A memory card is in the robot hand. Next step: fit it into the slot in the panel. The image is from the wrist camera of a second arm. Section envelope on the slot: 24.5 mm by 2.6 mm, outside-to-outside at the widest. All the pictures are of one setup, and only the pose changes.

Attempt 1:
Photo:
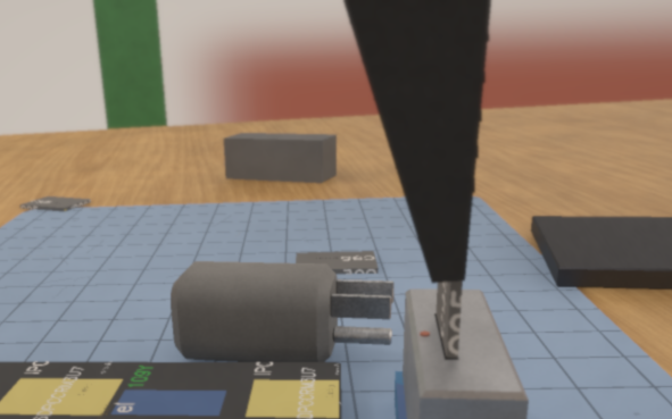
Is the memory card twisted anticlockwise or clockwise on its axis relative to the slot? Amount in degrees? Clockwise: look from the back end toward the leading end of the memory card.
0.0 degrees
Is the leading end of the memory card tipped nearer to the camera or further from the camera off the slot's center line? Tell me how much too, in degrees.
0.1 degrees nearer
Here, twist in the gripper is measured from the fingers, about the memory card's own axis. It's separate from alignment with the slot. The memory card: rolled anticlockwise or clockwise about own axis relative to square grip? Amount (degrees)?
7.8 degrees anticlockwise

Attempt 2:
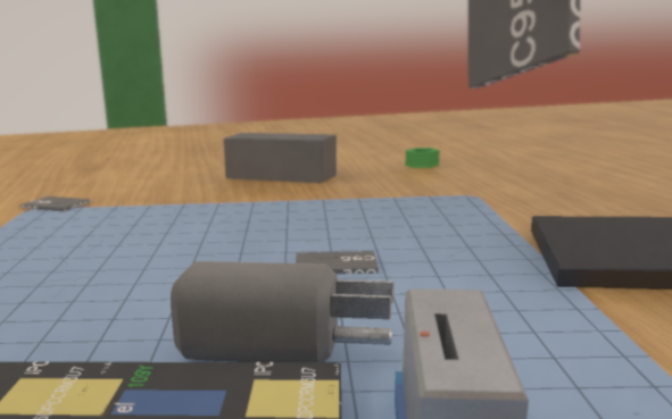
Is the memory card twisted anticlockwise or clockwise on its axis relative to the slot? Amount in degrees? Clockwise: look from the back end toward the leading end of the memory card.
30.3 degrees anticlockwise
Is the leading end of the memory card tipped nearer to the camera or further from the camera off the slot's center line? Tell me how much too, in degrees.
16.2 degrees nearer
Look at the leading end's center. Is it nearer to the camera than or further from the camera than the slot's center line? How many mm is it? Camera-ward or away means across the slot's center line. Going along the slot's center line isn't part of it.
6.1 mm nearer

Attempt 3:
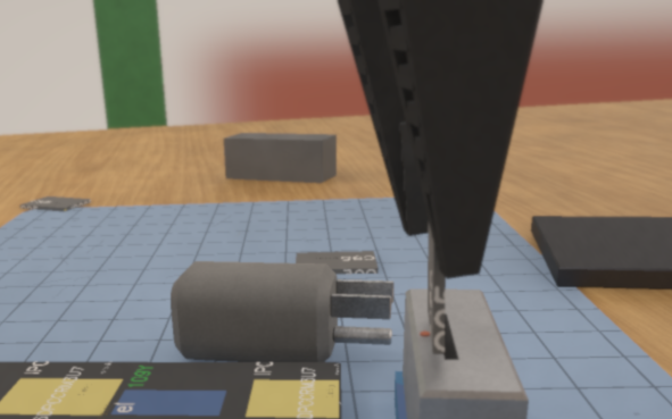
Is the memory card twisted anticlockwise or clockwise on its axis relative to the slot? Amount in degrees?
1.8 degrees clockwise
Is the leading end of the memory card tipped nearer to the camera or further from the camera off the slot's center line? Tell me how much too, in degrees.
0.1 degrees nearer
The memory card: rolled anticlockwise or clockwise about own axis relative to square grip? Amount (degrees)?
11.8 degrees clockwise
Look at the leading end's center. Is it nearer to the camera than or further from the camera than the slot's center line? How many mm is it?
1.4 mm nearer

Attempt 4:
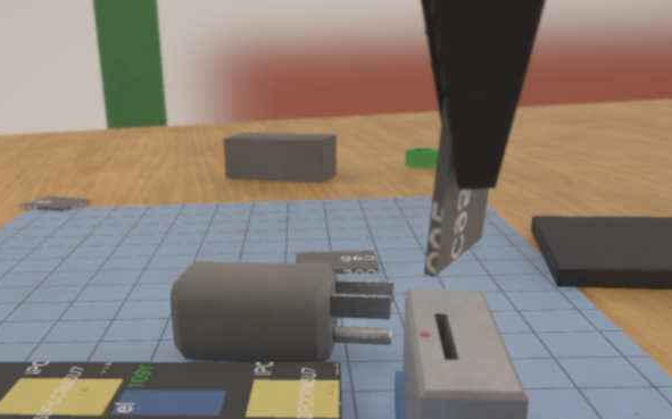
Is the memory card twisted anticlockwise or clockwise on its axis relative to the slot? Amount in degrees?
26.2 degrees clockwise
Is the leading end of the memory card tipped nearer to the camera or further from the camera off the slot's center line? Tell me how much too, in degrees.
4.1 degrees further
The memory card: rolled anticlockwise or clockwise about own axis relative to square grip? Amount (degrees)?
26.2 degrees clockwise
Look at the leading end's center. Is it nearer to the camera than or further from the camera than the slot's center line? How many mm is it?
4.8 mm nearer

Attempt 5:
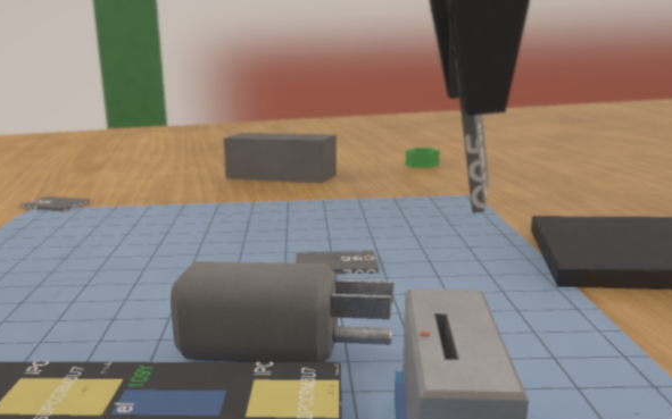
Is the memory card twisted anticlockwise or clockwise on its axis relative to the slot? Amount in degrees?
9.7 degrees clockwise
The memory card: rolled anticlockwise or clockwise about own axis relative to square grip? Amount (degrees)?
9.7 degrees clockwise
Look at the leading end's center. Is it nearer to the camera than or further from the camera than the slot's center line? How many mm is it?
1.3 mm nearer

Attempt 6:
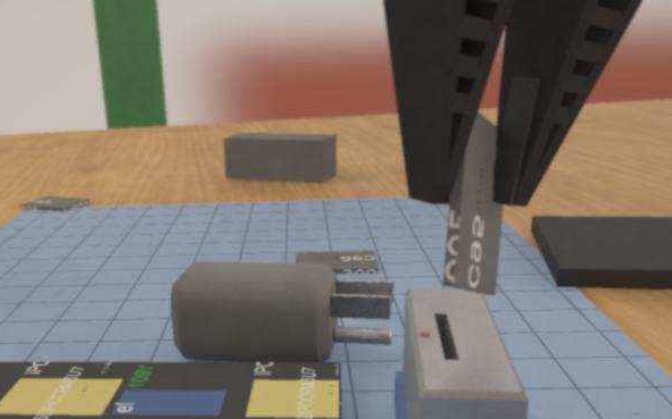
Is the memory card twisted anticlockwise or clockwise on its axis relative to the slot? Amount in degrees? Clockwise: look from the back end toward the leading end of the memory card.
27.0 degrees clockwise
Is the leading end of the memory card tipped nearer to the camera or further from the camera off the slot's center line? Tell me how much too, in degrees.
21.9 degrees nearer
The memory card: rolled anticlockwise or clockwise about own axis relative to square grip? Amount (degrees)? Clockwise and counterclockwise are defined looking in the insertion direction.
23.0 degrees anticlockwise
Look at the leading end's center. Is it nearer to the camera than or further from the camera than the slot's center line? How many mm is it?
4.3 mm nearer
